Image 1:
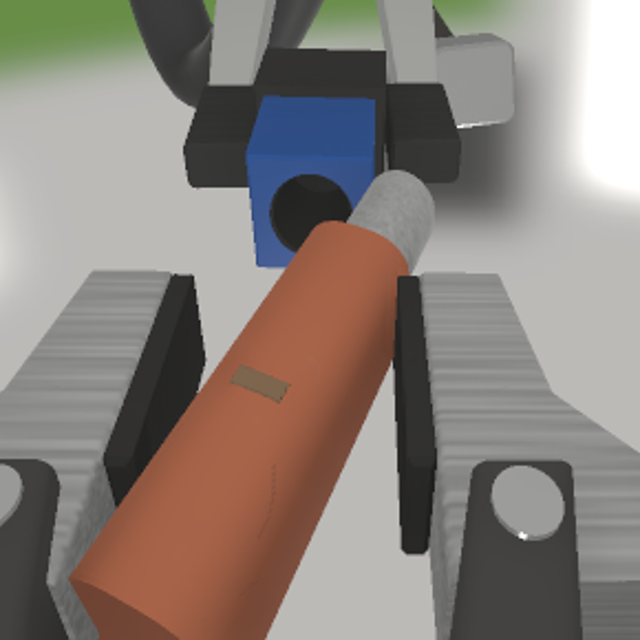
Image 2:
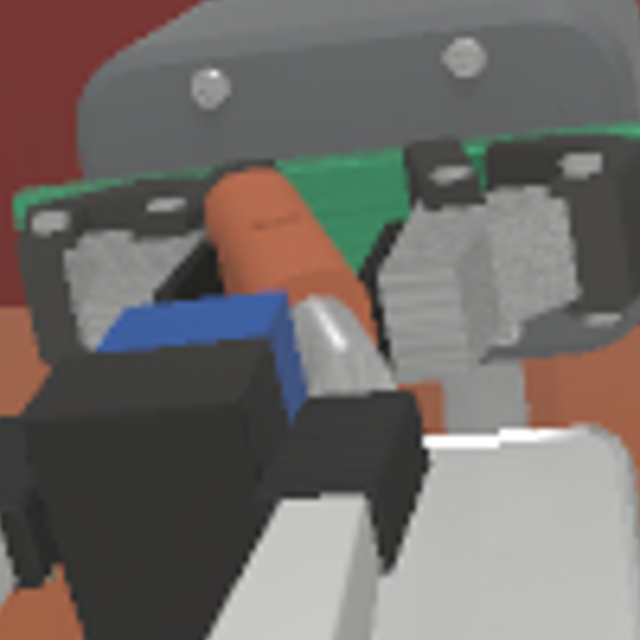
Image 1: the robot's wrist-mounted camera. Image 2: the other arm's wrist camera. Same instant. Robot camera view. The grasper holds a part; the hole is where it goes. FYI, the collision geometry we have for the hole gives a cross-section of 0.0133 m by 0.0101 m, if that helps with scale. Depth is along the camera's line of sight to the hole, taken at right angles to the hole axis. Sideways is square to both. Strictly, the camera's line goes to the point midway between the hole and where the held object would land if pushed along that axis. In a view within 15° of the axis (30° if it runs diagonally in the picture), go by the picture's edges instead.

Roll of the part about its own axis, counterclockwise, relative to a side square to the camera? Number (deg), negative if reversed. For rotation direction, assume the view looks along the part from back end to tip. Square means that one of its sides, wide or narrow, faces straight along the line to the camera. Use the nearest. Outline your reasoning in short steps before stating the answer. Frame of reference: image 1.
Across its tip, its midline runs from (370, 198) to (434, 216)
Square to the camera, that would run from (372, 190) to (432, 224)
So it's rolled about 20° counterclockwise
Final answer: +20
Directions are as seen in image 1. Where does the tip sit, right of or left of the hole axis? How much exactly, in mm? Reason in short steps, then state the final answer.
Tip at (402, 207), hole at (311, 217)
Gap along the axis ≈ 1.7 mm
Pushed straight in, it lands at (401, 198)
Its miss has a component of 88.9 px right
Scale that way ≈ 7.83 px/mm
Offset = 88.9 / 7.83 = 11.4 mm
Final answer: 11.4 mm right
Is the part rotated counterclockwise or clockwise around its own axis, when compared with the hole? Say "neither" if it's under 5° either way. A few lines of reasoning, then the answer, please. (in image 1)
Across its tip, its midline runs from (370, 198) to (434, 216)
Matched to the hole, that would run from (370, 198) to (434, 216)
So it's rolled about 0°
Final answer: neither
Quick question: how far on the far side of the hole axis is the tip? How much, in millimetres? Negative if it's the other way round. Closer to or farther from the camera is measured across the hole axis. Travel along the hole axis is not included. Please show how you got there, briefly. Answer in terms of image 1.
Image 1: tip at (402, 207), hole at (311, 217)
Image 2: tip at (355, 406), hole at (226, 392)
Let g be the gap along the axis, d the offset away from image 1's camera, and s the offset to the right in image 1
s ≈ 11.3 mm
In image 1 it looks -2.7 mm out along the axis: 0.66 g + 0.75 d - 0.07 s = -2.7
In image 2 it looks 11.4 mm across the axis (right is positive): -0.62 d + 0.79 s = 11.4
Solving: g = 1.6 mm, d = -4.0 mm
Final answer: -4.0
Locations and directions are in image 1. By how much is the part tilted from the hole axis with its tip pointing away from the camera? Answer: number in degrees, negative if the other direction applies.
-4
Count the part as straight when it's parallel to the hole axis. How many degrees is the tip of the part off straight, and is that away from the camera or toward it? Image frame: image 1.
4°, toward the camera
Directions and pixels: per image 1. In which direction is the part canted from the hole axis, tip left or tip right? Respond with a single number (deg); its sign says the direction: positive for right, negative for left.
+22
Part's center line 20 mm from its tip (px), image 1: (331, 331)
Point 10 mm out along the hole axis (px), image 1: (303, 274)
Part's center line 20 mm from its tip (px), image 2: (308, 329)
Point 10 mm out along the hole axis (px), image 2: (247, 349)
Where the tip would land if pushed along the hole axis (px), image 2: (352, 414)
